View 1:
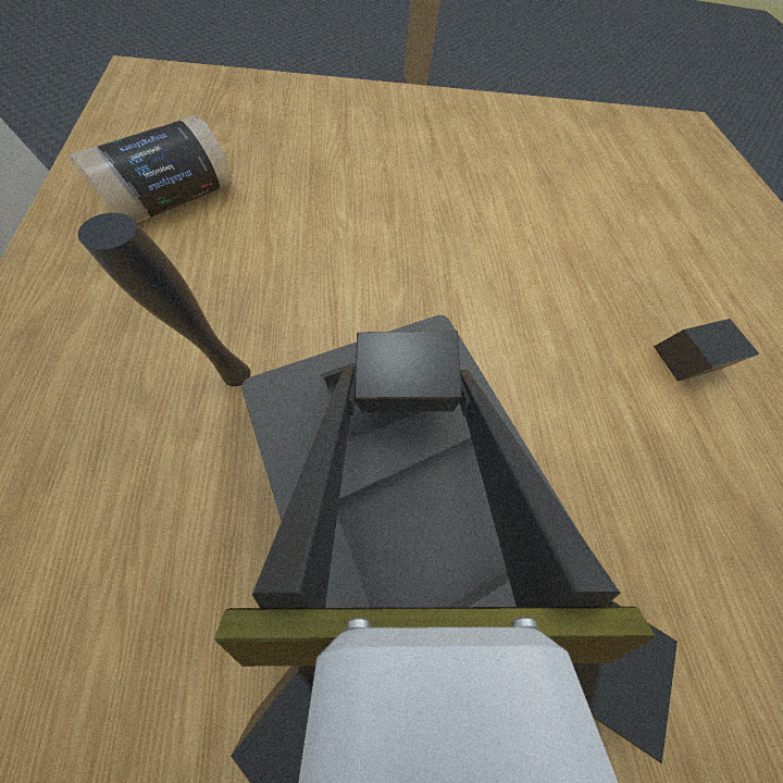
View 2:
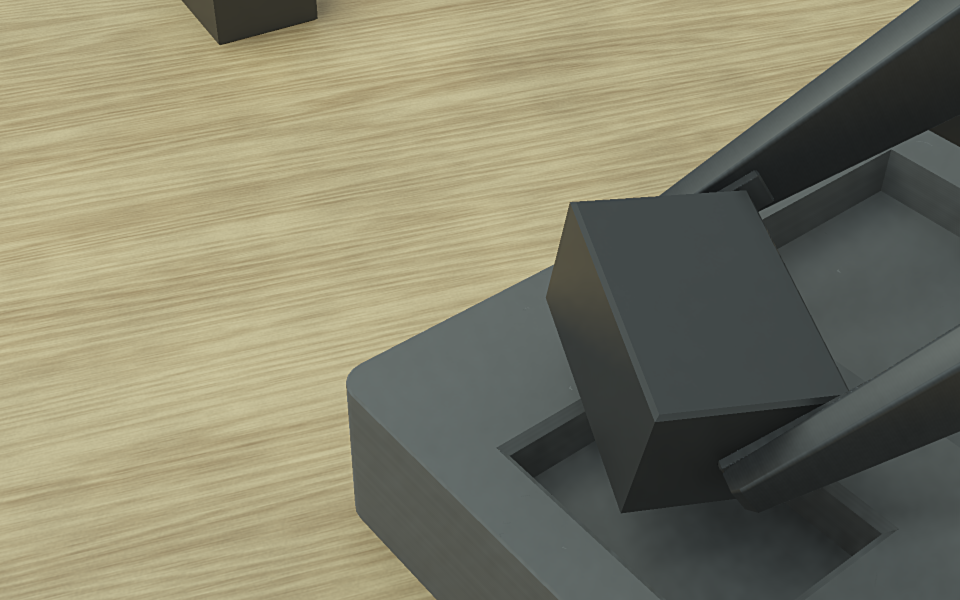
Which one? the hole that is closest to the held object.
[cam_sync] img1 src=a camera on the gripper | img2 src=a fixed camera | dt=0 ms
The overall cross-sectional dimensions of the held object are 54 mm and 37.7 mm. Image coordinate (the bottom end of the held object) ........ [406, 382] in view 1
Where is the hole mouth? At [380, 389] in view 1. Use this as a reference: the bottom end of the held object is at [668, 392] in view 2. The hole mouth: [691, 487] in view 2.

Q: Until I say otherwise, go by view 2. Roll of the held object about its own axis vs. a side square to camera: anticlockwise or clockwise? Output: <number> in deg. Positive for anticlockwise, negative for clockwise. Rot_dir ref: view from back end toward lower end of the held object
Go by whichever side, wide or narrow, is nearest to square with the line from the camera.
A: +34
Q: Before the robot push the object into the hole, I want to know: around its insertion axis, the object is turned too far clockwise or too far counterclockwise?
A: Too far clockwise
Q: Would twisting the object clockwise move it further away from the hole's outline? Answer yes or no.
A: Yes
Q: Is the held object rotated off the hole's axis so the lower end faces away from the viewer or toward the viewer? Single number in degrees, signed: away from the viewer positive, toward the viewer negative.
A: +5
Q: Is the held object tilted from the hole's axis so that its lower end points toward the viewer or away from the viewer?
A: away
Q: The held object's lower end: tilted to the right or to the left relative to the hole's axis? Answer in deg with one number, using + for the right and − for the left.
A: -8
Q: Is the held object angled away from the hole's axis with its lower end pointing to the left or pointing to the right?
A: left
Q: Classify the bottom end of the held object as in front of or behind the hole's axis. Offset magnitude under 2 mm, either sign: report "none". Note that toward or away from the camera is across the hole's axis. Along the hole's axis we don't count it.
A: behind
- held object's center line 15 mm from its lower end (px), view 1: [407, 373]
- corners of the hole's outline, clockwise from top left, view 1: [323, 376], [407, 346], [436, 402], [348, 438]
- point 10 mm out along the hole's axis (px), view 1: [381, 382]
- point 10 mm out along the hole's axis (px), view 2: [697, 452]
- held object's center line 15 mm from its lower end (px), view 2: [687, 344]
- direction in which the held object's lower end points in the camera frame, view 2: [-0.13, 0.67, 0.73]
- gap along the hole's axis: 11.6 mm
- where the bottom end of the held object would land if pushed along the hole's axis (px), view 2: [663, 432]
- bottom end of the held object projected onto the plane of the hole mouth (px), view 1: [404, 389]
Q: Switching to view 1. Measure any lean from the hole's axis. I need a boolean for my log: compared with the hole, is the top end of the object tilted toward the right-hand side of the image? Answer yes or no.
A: no
